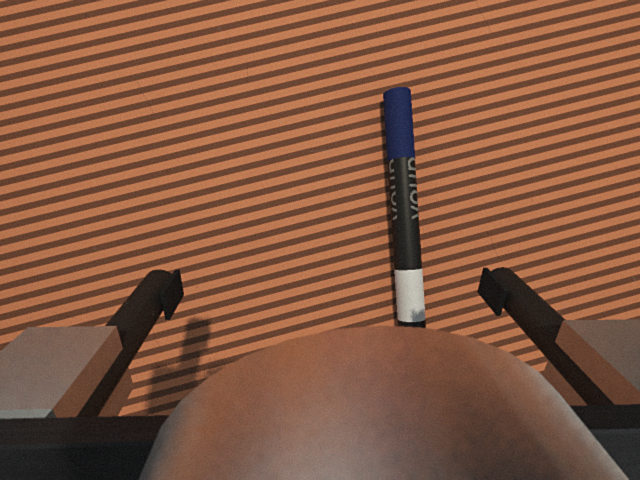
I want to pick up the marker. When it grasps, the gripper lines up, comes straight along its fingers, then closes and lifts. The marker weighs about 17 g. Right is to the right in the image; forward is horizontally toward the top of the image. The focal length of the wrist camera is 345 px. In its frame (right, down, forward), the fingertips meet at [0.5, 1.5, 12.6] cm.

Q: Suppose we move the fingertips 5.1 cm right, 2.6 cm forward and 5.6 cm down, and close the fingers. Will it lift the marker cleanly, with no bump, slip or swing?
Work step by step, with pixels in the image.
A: Open fingertips: [317, 219] and [518, 219]
Their height above the table: 2.8 cm
Way in: clear.
Between the pads: nothing. They close 1.0 cm short of it.
Answer: No.

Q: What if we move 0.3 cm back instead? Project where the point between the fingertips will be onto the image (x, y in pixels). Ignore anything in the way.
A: [333, 288]

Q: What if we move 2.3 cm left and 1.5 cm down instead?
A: [274, 277]

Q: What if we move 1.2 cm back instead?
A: [333, 314]

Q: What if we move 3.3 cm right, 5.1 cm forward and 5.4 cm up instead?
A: [506, 70]

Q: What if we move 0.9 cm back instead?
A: [333, 305]

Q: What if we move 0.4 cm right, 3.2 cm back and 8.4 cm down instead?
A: [329, 317]

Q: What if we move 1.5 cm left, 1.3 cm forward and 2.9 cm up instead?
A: [287, 244]

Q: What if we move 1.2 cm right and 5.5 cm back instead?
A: [366, 430]
